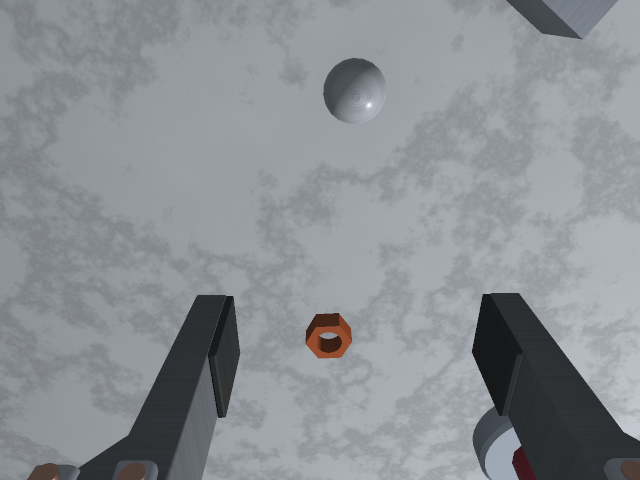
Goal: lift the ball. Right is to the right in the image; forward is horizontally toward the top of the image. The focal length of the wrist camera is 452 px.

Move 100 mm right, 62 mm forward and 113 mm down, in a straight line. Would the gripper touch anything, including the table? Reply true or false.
false

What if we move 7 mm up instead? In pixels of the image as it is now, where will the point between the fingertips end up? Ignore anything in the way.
(358, 340)

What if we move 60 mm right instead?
(559, 324)

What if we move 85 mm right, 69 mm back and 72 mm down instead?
(509, 343)

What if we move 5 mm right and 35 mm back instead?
(368, 407)
